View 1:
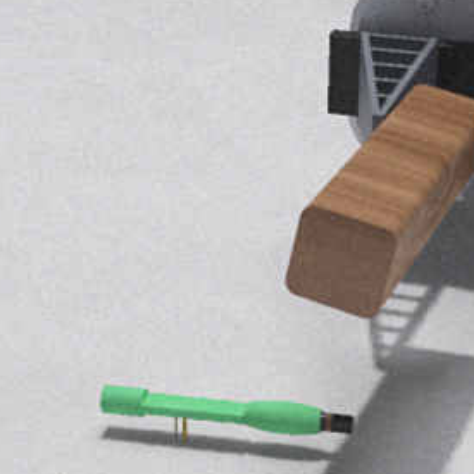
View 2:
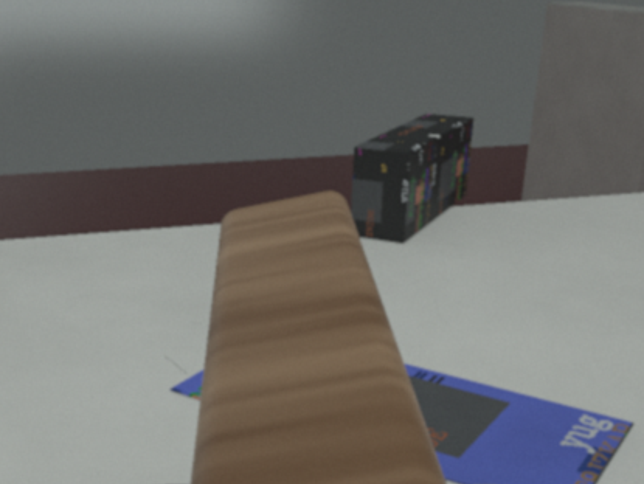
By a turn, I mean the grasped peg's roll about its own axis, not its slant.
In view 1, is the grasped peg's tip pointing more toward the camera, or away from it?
toward
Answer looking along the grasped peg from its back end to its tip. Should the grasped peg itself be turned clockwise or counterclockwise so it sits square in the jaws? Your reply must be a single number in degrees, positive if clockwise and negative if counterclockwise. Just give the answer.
+11
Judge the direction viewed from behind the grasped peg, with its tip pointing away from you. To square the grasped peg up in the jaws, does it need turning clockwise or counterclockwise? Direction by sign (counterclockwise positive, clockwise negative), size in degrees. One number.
-11
